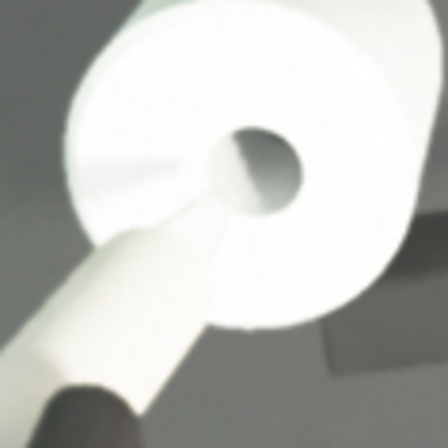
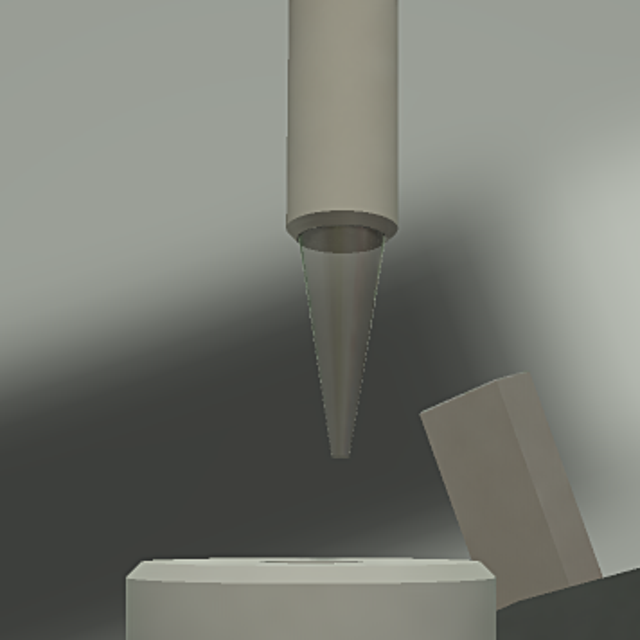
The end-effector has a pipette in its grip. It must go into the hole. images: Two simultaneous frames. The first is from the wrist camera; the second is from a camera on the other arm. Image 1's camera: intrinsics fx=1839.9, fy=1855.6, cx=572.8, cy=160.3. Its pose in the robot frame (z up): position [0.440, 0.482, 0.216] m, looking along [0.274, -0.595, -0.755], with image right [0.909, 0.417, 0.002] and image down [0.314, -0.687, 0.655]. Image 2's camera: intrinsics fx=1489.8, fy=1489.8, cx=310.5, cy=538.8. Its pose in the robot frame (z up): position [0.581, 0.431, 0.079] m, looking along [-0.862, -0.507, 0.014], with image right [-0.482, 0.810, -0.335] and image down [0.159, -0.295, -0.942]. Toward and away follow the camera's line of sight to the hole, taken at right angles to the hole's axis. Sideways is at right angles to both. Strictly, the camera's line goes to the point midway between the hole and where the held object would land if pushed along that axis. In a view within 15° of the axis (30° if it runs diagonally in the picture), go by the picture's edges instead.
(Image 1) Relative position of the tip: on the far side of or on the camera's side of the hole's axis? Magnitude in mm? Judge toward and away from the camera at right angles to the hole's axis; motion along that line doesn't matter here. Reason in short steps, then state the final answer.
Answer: Image 1: tip at (234, 184), hole at (255, 172)
Image 2: tip at (340, 457), hole at (311, 561)
Let g be the gap along the axis, d the offset away from image 1's camera, and s the offset to the right in image 1
s ≈ -1.4 mm
In image 1 it looks 1.8 mm out along the axis: 0.41 g + 0.91 d + 0.01 s = 1.8
In image 2 it looks 9.7 mm out along the axis: 1.0 g + 0.01 d - 0.02 s = 9.7
Solving: g = 9.7 mm, d = -2.4 mm
Answer: camera's side, 2.4 mm
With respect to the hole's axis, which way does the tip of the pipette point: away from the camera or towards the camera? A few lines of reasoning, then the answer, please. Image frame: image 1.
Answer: If it were straight, the pipette would be seen about 25° from end-on
It's seen about 29° from end-on
Its back end leans 29 - 25 = 4° away from the camera, so its tip points towards the camera
Answer: towards
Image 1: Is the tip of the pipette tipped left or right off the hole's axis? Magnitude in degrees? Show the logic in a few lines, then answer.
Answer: Tip at (234, 184)
30 mm back along its center line: (116, 329)
If it were straight, that would be at (164, 329)
The difference has a component of 43.9 px left
At about 13.02 px/mm, that's 43.9 / 13.02 = 3.4 mm
Its back end leans asin(3.4 / 30) = 7° that way, so its tip points right
Answer: right, 7°
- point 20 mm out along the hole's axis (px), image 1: (216, 256)
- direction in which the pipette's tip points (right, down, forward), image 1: [0.14, -0.36, 0.92]
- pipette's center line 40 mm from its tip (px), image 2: (343, 47)
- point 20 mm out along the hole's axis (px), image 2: (311, 347)
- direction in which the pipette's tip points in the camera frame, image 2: [-0.01, 0.99, -0.12]
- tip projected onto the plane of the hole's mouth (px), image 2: (340, 561)
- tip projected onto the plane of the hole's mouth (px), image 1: (252, 146)
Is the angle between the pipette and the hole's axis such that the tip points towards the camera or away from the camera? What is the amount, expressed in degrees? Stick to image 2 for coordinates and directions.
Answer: towards, 7°
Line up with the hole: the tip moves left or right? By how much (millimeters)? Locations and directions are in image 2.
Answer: left, 2.7 mm
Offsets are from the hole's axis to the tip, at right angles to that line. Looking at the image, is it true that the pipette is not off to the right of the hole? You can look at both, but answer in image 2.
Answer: No
